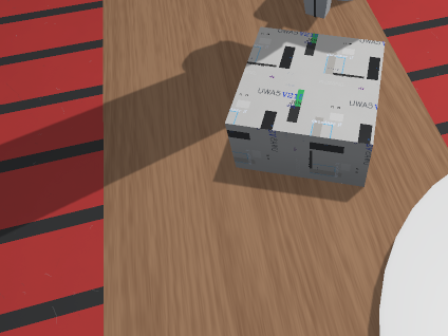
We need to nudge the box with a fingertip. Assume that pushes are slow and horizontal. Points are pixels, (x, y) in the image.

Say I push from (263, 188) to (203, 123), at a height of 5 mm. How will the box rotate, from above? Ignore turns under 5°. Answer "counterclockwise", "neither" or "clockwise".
clockwise
